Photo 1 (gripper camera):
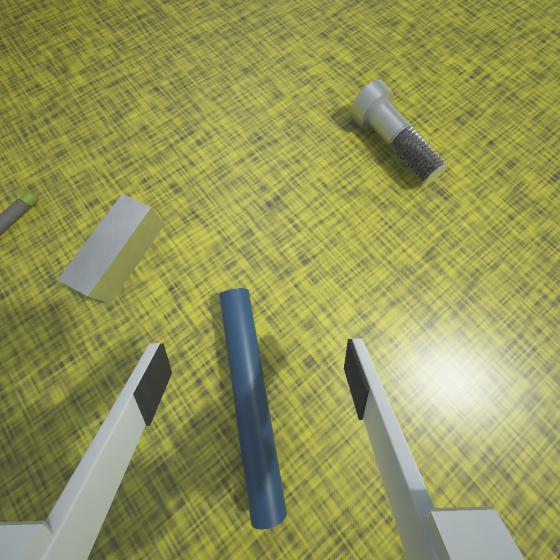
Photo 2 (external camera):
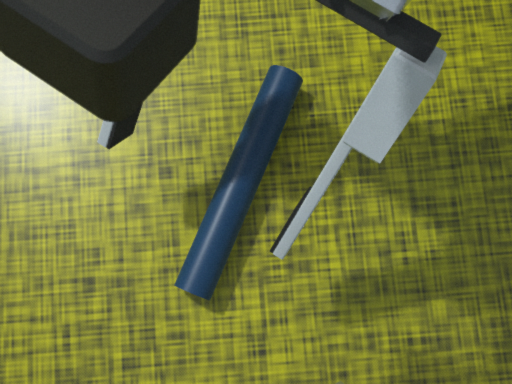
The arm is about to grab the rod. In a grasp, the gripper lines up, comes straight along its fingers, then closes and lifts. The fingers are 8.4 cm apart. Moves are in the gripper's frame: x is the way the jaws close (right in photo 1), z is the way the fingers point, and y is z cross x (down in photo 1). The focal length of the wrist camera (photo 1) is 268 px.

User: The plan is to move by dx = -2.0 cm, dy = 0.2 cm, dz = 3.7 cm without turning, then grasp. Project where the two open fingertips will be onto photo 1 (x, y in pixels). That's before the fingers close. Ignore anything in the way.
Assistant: (156, 316) and (297, 312)

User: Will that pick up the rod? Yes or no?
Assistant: No
